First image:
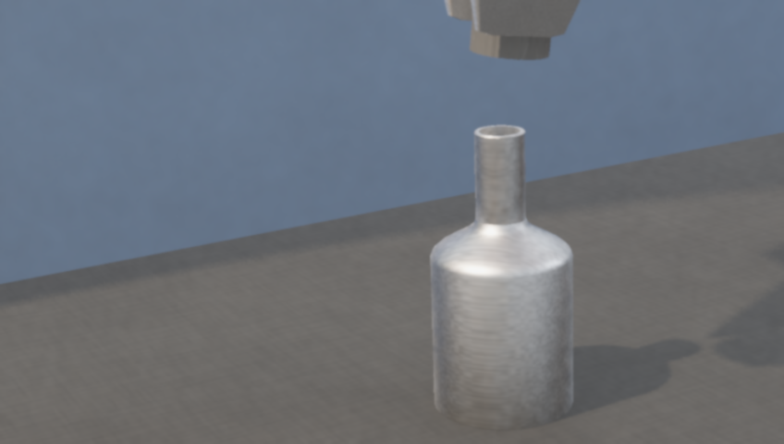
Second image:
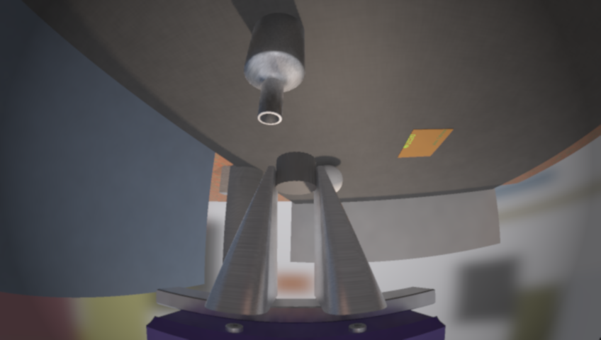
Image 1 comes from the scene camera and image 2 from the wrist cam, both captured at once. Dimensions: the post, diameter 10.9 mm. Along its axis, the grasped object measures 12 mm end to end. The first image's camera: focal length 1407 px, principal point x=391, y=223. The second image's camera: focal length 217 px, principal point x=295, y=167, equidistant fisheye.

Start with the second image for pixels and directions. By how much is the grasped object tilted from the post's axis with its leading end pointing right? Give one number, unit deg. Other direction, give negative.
-1

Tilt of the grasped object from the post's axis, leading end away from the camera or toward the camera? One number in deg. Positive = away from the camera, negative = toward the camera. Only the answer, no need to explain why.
6

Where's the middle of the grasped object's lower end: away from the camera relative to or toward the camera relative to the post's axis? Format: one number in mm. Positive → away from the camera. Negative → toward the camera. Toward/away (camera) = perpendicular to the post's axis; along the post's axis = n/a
0.8

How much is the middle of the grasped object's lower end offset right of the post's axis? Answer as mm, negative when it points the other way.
12.1
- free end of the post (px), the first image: x=499, y=131
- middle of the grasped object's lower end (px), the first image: x=509, y=52
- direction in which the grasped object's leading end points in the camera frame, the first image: [-0.07, 0.96, 0.28]
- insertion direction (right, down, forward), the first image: [0.04, 0.96, 0.29]
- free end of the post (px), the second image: x=269, y=118
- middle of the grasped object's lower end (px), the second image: x=296, y=161
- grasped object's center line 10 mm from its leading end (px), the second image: x=296, y=184
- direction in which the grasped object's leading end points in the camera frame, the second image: [0.00, -0.91, 0.42]
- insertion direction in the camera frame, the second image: [0.02, -0.95, 0.32]
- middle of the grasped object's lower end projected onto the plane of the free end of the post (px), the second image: x=296, y=121
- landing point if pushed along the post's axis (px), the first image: x=510, y=144

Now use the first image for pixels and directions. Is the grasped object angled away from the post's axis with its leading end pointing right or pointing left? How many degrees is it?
left, 6°

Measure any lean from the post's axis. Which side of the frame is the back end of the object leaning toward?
Right
